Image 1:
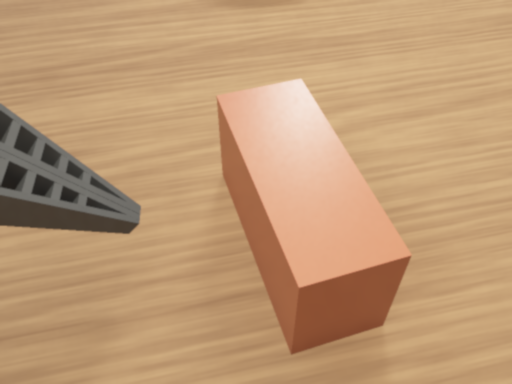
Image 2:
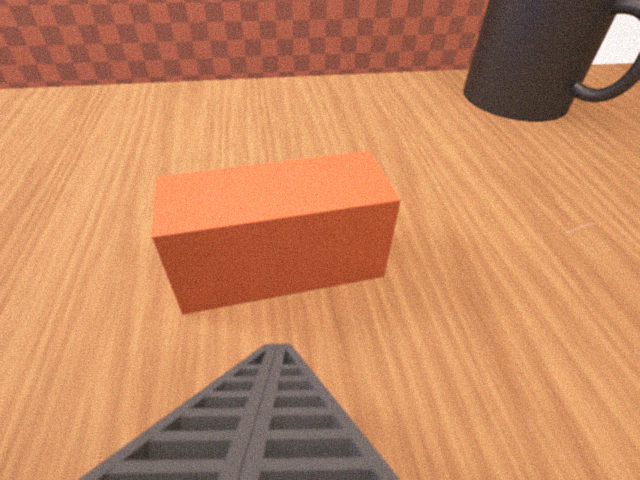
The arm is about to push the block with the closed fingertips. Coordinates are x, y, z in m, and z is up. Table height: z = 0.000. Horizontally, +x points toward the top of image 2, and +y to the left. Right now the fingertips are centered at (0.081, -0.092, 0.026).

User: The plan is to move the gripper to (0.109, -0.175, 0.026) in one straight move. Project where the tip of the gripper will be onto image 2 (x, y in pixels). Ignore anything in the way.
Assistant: (496, 290)

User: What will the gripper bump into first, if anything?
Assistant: Nothing

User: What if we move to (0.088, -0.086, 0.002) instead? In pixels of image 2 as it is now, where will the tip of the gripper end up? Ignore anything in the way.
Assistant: (267, 369)

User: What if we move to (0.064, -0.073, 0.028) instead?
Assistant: (207, 403)

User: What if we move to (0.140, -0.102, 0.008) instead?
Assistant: (310, 260)
